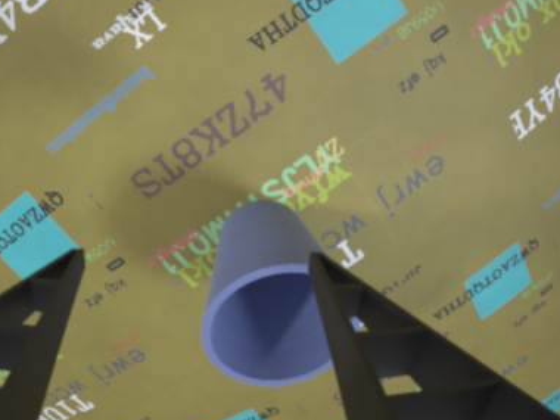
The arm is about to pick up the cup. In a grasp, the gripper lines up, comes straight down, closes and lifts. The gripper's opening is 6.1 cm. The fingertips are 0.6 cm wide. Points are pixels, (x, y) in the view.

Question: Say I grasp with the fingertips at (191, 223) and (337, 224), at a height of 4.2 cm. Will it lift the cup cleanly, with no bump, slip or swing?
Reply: No
